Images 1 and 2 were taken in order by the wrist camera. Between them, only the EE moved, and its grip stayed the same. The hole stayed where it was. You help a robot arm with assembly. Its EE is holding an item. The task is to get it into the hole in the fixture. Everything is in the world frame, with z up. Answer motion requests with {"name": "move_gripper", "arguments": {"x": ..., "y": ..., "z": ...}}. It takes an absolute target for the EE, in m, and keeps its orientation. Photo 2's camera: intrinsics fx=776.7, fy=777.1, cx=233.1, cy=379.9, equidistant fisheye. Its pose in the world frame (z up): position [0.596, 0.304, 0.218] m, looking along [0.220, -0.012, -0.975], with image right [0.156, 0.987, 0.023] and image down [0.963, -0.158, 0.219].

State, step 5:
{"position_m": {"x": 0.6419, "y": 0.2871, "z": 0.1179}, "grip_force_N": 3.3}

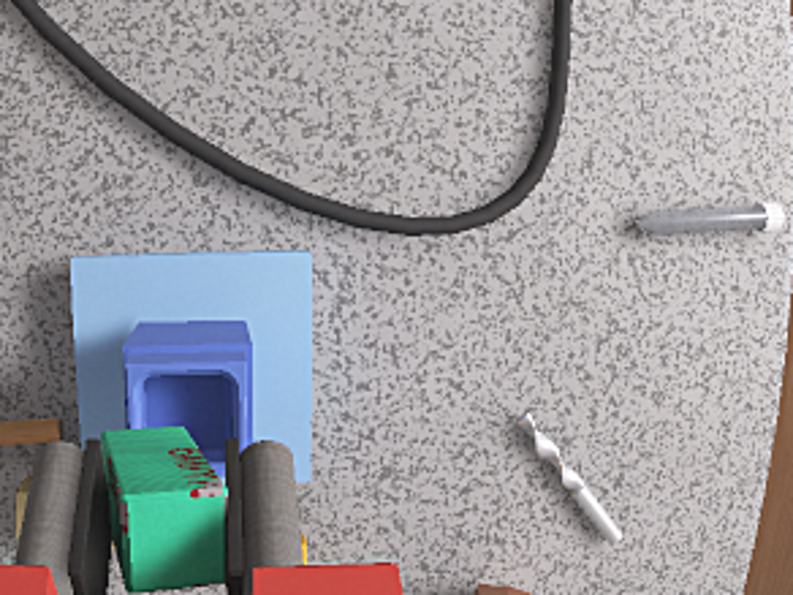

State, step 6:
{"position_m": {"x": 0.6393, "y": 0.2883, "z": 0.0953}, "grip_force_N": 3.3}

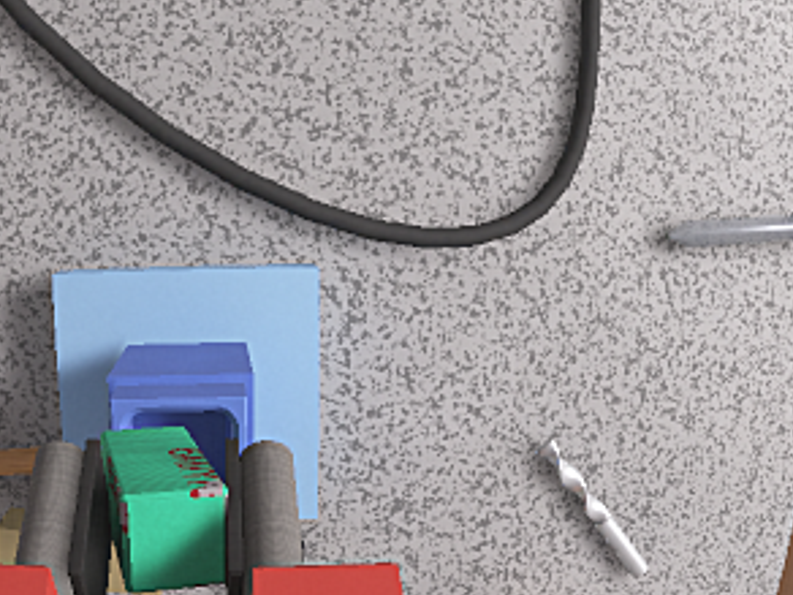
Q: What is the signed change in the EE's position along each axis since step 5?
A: {"x": -0.0026, "y": 0.0012, "z": -0.0226}
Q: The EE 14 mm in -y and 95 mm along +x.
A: {"name": "move_gripper", "arguments": {"x": 0.7343, "y": 0.2743, "z": 0.0953}}
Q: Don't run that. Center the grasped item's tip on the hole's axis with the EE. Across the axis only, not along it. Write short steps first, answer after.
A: Now at {"x": 0.6393, "y": 0.2883, "z": 0.0953}
Move by {"x": 0.0041, "y": 0.0059, "z": 0.0000}
x: 0.6393 + 0.0041 = 0.6434
y: 0.2883 + 0.0059 = 0.2942
z: 0.0953 + 0.0000 = 0.0953
So: {"name": "move_gripper", "arguments": {"x": 0.6434, "y": 0.2942, "z": 0.0953}}
